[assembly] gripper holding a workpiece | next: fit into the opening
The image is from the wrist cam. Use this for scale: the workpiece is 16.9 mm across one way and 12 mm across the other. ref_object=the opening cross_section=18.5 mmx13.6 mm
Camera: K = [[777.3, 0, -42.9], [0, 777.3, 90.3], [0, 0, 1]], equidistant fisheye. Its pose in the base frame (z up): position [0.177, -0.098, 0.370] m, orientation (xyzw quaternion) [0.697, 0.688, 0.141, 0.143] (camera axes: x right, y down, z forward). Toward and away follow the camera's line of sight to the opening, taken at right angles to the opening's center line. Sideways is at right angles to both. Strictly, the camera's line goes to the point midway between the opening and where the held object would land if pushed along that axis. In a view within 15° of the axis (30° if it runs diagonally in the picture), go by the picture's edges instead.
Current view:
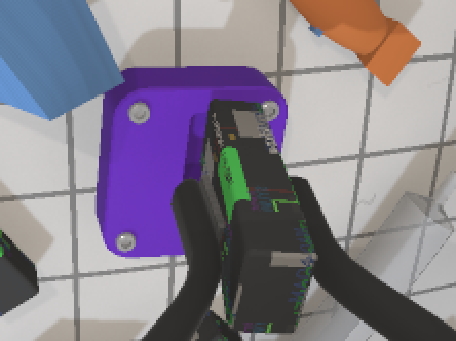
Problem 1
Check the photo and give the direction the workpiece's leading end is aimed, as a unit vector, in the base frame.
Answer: [-0.01, 0.19, -0.98]

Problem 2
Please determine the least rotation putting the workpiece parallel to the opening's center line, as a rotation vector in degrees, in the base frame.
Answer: [-11, -1, 0]

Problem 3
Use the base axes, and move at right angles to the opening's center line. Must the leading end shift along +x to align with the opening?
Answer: yes

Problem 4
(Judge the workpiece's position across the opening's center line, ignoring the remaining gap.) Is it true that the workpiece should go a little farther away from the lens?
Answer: Yes

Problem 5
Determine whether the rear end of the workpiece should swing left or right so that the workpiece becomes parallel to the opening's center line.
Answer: right

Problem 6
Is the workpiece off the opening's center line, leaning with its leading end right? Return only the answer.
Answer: yes

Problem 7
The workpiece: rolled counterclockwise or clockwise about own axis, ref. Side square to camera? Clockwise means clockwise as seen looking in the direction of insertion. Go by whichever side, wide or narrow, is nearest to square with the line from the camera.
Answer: clockwise

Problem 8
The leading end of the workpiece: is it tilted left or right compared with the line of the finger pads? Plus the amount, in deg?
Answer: right, 11°
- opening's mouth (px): (214, 149)
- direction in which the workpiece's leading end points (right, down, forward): [0.19, -0.40, 0.90]
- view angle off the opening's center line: 33°
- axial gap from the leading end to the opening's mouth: 2.6 mm
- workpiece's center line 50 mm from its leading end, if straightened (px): (316, 263)
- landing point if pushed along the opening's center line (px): (226, 128)
